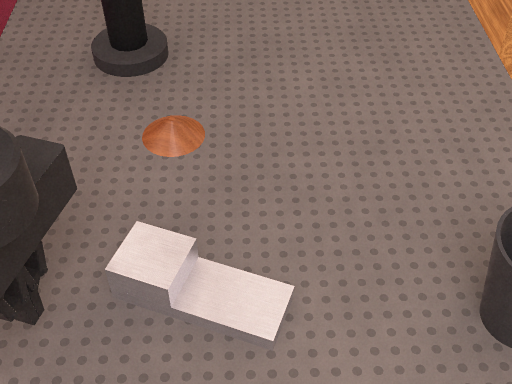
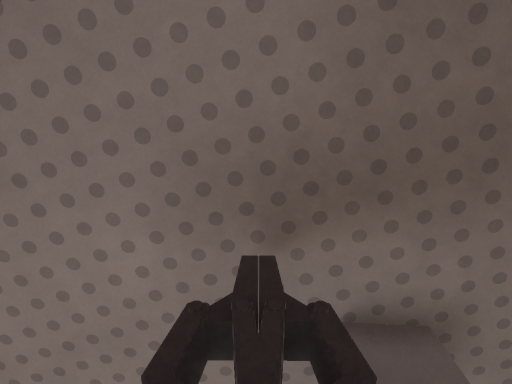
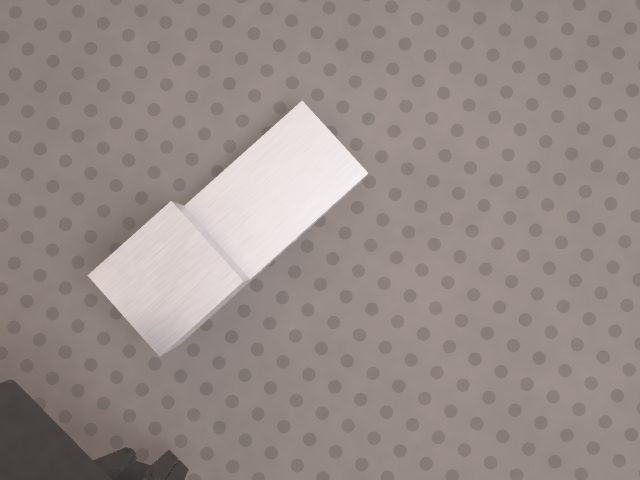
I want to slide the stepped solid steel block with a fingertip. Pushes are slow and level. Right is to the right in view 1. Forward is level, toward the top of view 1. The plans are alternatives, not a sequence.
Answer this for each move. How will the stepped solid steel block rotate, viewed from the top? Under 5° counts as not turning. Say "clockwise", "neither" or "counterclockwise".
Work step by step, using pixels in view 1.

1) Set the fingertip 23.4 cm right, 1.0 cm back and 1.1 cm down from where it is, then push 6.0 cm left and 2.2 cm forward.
Center of mass: (183, 280)
Path: (336, 334) to (258, 309)
The line of the push goes through the center of mass.
That leaves almost no lever to turn it.
Answer: neither

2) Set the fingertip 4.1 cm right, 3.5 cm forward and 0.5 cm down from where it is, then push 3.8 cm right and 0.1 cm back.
Center of mass: (183, 280)
Path: (93, 280) to (139, 281)
Looking along the push, its line passes 0.1 cm right of the center of mass.
That leaves almost no lever to turn it.
Answer: neither

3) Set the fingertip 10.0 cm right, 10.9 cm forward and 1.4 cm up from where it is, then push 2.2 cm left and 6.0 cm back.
Center of mass: (183, 280)
Path: (173, 197) to (139, 252)
Looking along the push, its line passes 3.9 cm right of the center of mass.
Pushing on the right turns it counterclockwise.
Answer: counterclockwise

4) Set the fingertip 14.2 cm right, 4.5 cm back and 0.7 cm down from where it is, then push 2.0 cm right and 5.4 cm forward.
Center of mass: (183, 280)
Path: (213, 373) to (241, 309)
Looking along the push, its line passes 5.3 cm right of the center of mass.
Pushing on the right turns it counterclockwise.
Answer: counterclockwise

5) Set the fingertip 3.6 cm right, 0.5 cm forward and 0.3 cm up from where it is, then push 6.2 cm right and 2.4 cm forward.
Center of mass: (183, 280)
Path: (78, 306) to (162, 281)
Looking along the push, its line passes 0.1 cm left of the center of mass.
The fingertip meets that side 49° from head-on, so it slides along it, and the force ends up left of the center of mass.
That turns it clockwise.
Answer: clockwise

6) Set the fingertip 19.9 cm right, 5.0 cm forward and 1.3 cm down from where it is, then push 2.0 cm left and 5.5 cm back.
Center of mass: (183, 280)
Path: (287, 271) to (263, 329)
Looking along the push, its line passes 7.4 cm left of the center of mass.
Pushing on the left turns it clockwise.
Answer: clockwise
